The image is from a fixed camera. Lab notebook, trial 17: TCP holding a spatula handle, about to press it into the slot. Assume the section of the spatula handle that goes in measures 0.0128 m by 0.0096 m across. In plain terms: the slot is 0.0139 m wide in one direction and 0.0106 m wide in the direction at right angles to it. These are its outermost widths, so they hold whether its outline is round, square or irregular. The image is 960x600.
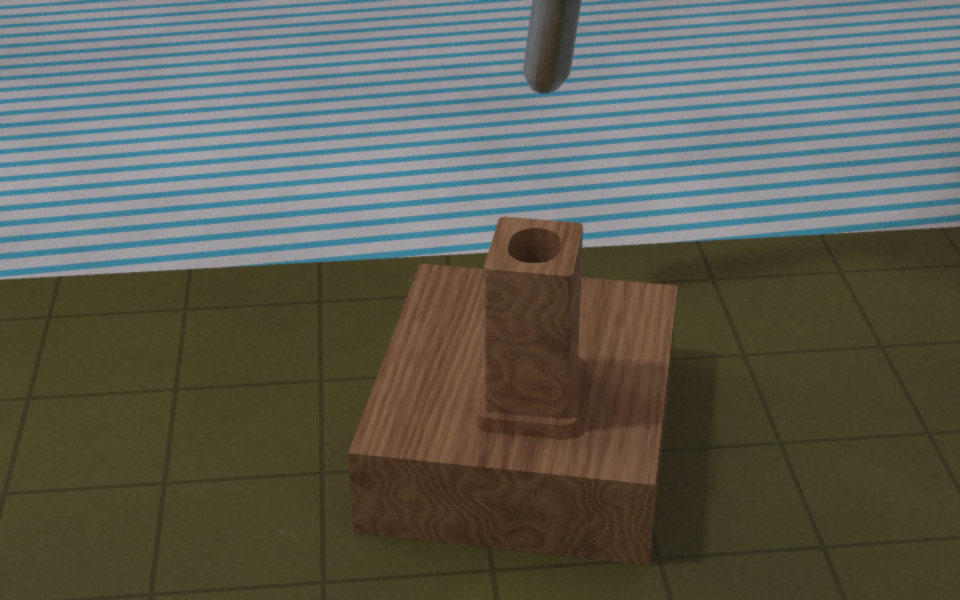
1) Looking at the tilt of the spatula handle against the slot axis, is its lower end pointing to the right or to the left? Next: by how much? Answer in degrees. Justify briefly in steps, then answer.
Lower end at (544, 87)
10 mm back along its center line: (549, 49)
If it were straight, that would be at (545, 49)
The difference has a component of 4.7 px to the right
At about 4.15 px/mm, that's 4.7 / 4.15 = 1.1 mm
Its top leans asin(1.1 / 10) = 6° that way, so its lower end points to the left
=> 6° left
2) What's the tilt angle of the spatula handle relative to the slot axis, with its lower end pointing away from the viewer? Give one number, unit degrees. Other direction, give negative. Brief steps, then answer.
If it were straight, the spatula handle would be seen about 64° from end-on
It's seen about 64° from end-on
Its top leans 64 - 64 = 0°
=> 0
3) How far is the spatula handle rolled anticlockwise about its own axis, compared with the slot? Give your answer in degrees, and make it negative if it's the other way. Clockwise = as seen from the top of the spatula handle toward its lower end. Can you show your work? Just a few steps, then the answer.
Across its lower end, its midline runs from (535, 82) to (553, 91)
Matched to the slot, that would run from (532, 85) to (556, 89)
So it's rolled about 32° clockwise
=> -32
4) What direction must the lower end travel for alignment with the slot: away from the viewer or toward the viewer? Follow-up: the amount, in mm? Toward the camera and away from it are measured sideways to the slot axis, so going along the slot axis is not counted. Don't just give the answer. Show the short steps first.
Lower end at (544, 87), slot at (534, 245)
Gap along the axis ≈ 0.5 mm
Pushed straight in, it lands at (544, 89)
Its miss has a component of 155.1 px away from the viewer
Scale that way ≈ 2.11 px/mm
Offset = 155.1 / 2.11 = 73.5 mm
=> 73.5 mm toward
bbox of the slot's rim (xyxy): [507, 228, 561, 263]
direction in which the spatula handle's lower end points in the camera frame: [-0.11, 0.82, 0.56]
